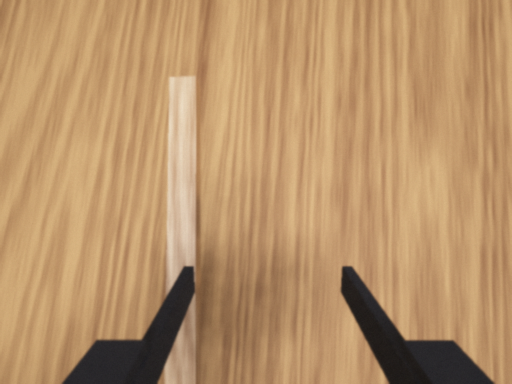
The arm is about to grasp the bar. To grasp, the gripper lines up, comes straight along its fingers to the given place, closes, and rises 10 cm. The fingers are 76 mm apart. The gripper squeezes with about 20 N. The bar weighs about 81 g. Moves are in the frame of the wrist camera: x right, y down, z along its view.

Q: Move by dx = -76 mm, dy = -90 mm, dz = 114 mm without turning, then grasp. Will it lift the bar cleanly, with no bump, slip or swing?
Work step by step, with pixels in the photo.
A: Open fingertips: (138, 142) and (220, 142)
Their height above the table: 13 mm
Way in: clear.
The fingers overlap it by 11 mm from their tips.
Width at the pads: 24 mm
Once gripped, the pads press on it head-on.
Weight: about 81 g
Center of mass: (184, 223)
The pads can hold that.
Answer: Yes.

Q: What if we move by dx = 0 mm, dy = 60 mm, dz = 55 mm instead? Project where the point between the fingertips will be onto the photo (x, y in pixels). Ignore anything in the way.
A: (264, 339)

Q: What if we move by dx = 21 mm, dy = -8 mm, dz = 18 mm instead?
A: (303, 256)

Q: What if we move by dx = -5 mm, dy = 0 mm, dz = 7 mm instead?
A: (258, 274)

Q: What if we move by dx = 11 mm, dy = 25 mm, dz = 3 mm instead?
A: (288, 325)

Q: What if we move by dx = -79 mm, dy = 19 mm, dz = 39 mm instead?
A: (144, 289)

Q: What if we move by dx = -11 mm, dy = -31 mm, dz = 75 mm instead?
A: (250, 209)

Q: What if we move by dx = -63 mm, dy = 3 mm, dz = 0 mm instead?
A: (147, 284)

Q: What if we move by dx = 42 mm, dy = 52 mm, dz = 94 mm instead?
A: (312, 307)
